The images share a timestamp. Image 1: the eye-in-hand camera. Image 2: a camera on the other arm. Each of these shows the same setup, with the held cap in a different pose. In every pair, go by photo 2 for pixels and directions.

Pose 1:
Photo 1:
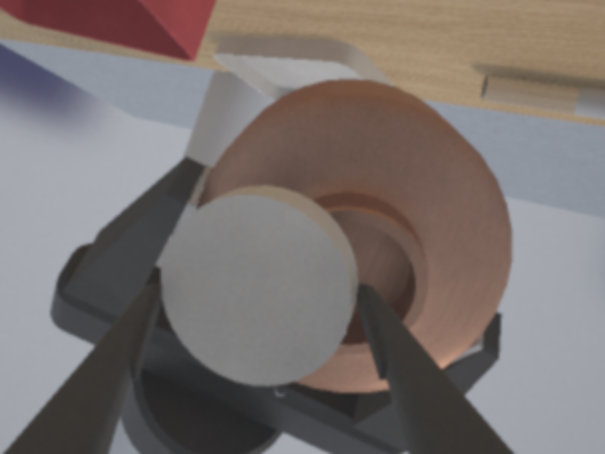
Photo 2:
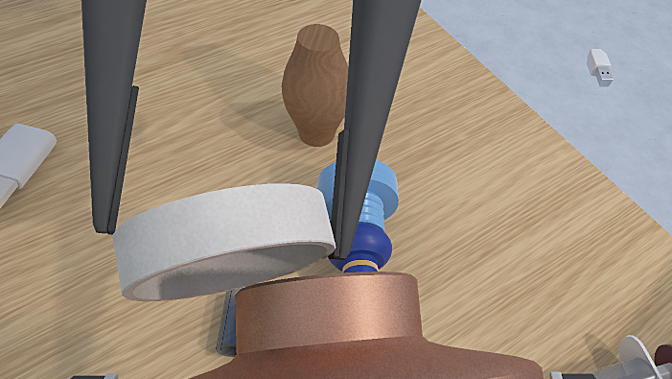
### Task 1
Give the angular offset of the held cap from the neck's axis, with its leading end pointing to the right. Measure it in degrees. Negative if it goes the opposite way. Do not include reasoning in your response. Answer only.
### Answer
+9
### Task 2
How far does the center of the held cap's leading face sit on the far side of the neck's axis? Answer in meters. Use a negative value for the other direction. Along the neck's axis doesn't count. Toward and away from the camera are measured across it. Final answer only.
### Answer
-0.003
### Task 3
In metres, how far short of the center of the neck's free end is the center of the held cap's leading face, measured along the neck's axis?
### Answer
0.004 m

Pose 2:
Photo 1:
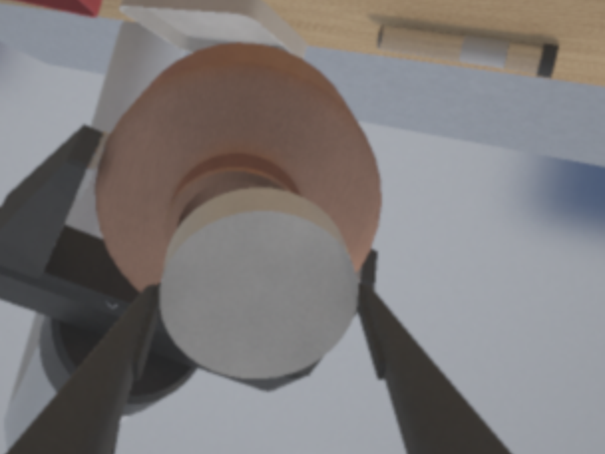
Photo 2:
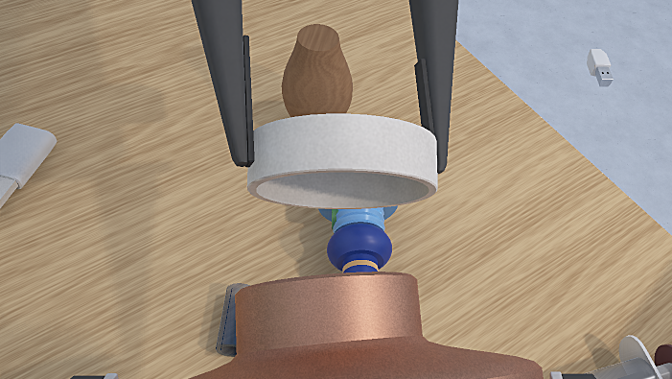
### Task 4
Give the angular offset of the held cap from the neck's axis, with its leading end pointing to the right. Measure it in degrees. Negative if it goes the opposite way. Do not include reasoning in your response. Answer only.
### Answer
-4
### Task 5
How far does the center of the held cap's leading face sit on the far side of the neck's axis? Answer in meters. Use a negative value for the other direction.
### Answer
+0.003
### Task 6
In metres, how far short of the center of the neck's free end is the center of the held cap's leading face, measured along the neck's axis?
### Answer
0.021 m

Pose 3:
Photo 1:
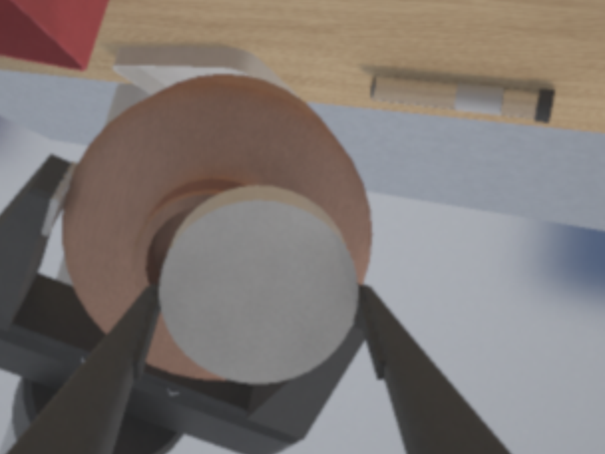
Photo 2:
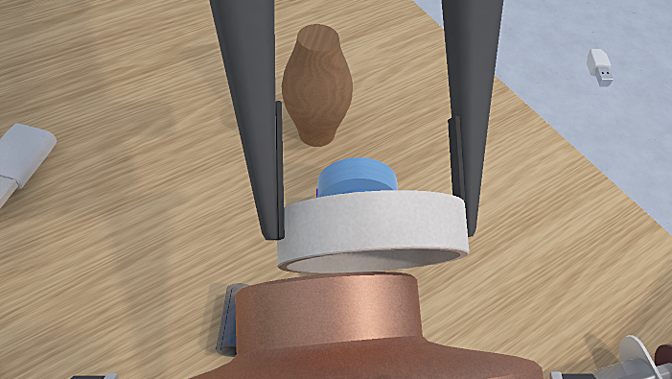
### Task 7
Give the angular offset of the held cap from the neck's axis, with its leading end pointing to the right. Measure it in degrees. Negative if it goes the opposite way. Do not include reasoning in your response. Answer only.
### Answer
-1
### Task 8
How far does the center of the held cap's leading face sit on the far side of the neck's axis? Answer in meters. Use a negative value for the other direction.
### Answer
+0.005
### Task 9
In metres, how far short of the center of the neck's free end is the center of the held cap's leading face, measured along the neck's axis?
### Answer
0.005 m

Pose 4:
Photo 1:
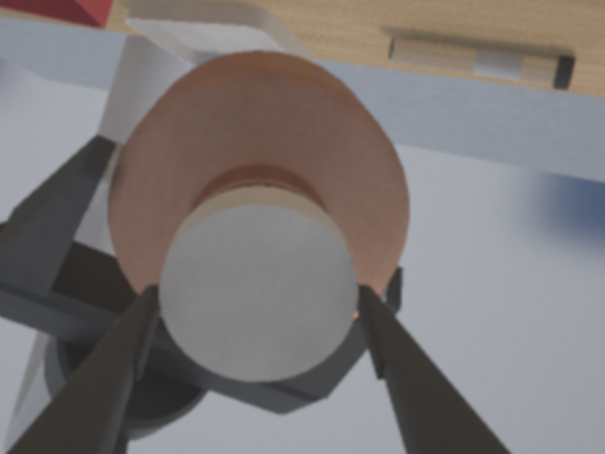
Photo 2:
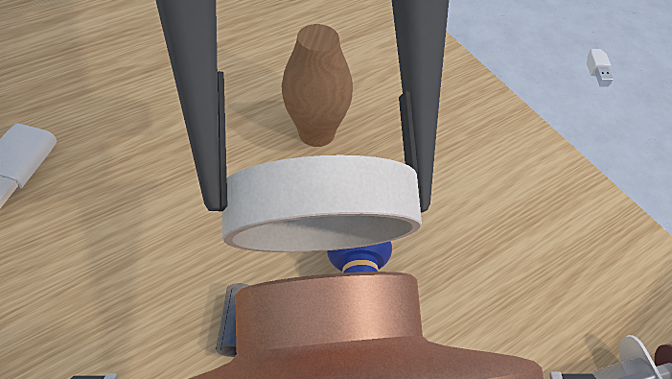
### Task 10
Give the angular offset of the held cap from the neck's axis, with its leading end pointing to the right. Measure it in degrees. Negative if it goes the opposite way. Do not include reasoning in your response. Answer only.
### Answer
0
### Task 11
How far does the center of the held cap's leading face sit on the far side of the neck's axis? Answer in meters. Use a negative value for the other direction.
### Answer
0.000
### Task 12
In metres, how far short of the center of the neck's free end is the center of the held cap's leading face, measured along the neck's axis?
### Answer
0.011 m

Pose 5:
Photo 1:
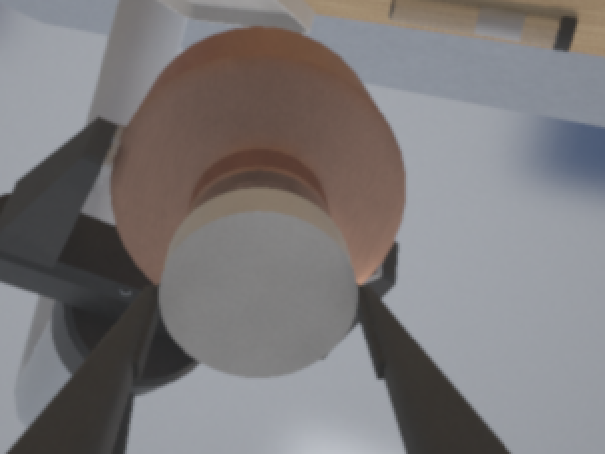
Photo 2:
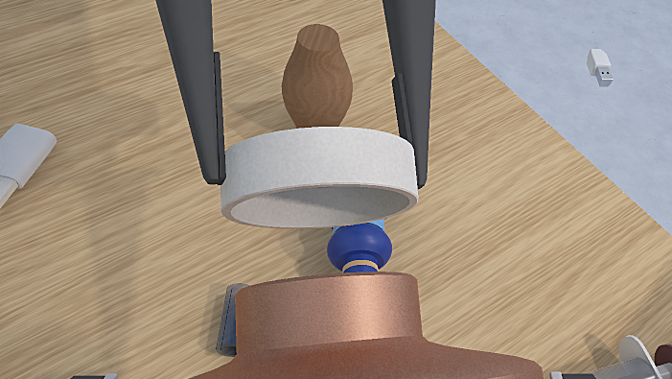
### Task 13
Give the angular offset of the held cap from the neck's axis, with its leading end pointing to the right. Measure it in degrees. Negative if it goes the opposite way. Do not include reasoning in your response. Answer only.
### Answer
0
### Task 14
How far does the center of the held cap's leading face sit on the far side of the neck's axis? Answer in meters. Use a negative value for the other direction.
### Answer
0.000
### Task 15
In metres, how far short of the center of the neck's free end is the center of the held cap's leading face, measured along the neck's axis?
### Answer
0.017 m
